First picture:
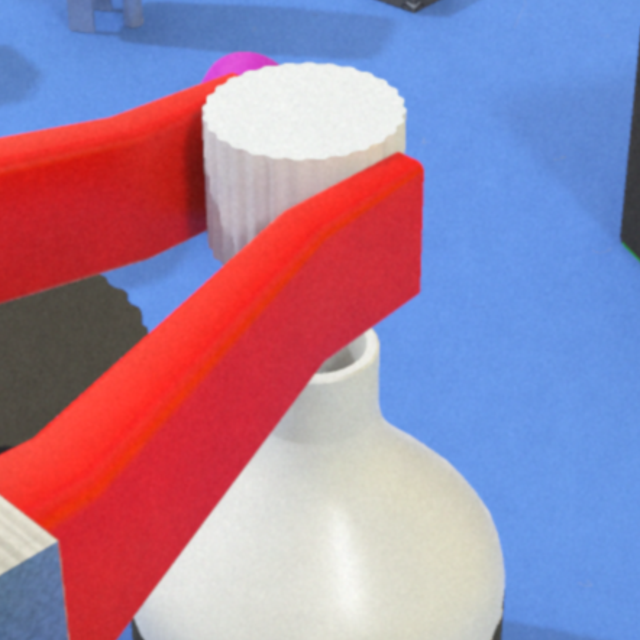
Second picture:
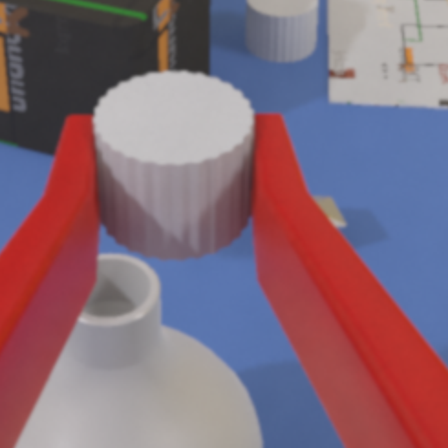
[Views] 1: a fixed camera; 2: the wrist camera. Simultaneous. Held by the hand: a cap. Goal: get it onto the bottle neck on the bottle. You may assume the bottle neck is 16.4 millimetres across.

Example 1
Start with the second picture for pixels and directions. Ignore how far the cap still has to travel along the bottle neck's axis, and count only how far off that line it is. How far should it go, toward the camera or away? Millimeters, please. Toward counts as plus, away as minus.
-12.1 mm
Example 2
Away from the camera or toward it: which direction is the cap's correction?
Away from the camera.
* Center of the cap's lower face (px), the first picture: (305, 236)
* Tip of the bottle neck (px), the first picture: (313, 342)
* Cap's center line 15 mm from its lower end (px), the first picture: (303, 118)
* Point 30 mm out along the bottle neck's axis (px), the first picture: (312, 133)
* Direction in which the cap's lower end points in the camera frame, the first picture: [0.04, 0.84, 0.55]
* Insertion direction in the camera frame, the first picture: [0.04, 0.84, 0.55]
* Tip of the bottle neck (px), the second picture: (108, 287)
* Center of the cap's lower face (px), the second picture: (174, 208)
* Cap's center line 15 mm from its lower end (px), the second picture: (173, 122)
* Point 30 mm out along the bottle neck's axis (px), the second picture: (101, 136)
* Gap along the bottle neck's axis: 25.8 mm
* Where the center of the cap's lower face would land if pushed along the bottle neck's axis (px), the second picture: (176, 340)
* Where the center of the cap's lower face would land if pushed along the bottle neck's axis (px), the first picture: (306, 420)
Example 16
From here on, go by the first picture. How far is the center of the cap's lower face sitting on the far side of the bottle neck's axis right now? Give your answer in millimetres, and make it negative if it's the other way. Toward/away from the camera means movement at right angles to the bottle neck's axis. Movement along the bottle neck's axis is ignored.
-15.8
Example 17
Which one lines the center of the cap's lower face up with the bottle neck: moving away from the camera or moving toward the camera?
Away
